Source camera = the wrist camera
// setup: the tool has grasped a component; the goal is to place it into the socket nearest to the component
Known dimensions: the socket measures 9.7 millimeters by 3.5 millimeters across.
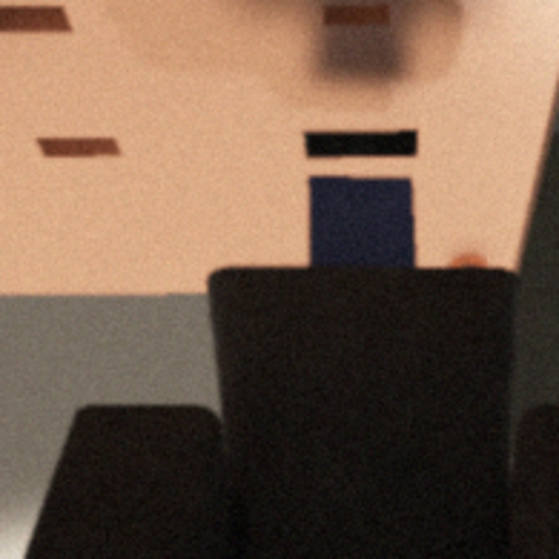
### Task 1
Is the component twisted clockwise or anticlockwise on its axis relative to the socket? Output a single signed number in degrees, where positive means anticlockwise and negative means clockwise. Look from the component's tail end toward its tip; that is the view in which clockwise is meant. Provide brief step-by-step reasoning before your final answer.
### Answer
Across its tip, its midline runs from (310, 184) to (409, 185)
Matched to the socket, that would run from (310, 186) to (409, 182)
So it's rolled about 4° clockwise
=> -4

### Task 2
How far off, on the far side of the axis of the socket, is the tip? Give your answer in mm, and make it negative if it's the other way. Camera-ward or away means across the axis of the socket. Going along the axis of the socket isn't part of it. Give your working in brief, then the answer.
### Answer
Tip at (359, 184), socket at (361, 144)
Gap along the axis ≈ 5.3 mm
Pushed straight in, it lands at (359, 130)
Its miss has a component of 14.1 px nearer to the camera
Scale that way ≈ 8.23 px/mm
Offset = 14.1 / 8.23 = 1.7 mm
=> -1.7

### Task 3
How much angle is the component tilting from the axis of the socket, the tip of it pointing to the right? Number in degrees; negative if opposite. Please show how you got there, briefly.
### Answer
Tip at (359, 184)
30 mm back along its center line: (370, 533)
If it were straight, that would be at (358, 536)
The difference has a component of 11.4 px to the right
At about 13.79 px/mm, that's 11.4 / 13.79 = 0.8 mm
Its tail end leans asin(0.8 / 30) = 2° that way, so its tip points to the left
=> -2
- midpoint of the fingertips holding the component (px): (369, 508)
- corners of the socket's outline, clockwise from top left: (302, 130), (418, 129), (417, 157), (305, 158)
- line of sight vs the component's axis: 52 degrees
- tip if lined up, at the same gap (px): (360, 197)
